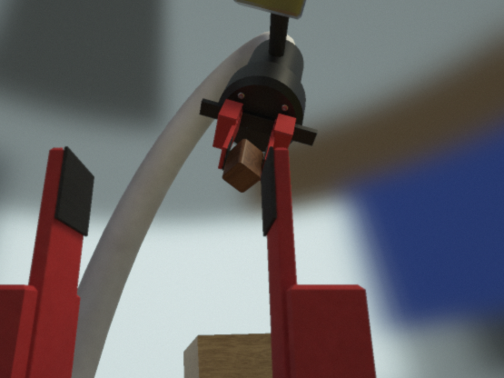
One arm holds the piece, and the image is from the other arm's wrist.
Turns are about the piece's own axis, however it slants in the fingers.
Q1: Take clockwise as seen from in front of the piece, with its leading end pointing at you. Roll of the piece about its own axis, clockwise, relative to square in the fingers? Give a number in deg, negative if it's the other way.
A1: 29.9

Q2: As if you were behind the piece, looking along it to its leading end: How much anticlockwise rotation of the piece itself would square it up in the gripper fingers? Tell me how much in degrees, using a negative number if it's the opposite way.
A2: -29.9

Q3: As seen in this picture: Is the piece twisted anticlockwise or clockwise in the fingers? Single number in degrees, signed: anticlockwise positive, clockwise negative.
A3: -29.9

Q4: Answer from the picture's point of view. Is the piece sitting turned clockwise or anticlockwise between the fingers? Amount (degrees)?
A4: 29.9° clockwise
